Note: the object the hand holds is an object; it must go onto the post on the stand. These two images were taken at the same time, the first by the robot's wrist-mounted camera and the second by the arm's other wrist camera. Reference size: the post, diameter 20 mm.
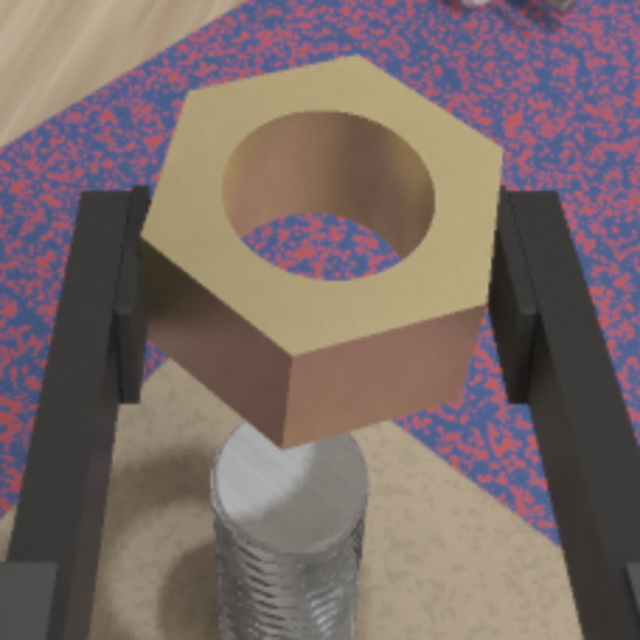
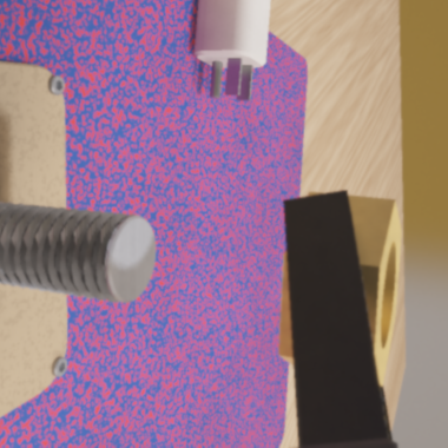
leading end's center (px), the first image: (315, 292)
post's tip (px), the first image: (290, 475)
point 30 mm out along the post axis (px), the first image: (293, 343)
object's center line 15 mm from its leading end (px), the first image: (326, 203)
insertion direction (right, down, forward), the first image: [0.00, 0.70, 0.71]
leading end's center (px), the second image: (303, 281)
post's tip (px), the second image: (135, 259)
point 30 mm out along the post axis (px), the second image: (261, 275)
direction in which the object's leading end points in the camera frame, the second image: [-0.94, -0.07, 0.34]
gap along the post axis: 38 mm
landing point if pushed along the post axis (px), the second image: (140, 261)
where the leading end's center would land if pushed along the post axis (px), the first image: (308, 467)
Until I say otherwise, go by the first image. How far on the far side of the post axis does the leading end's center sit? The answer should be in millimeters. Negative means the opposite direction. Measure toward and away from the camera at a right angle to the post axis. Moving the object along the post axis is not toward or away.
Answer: 1
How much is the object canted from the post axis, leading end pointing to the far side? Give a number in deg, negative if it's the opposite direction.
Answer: 0
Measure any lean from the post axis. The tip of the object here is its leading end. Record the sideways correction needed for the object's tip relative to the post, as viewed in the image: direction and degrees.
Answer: Right, 3°
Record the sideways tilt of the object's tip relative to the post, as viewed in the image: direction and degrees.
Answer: Left, 3°
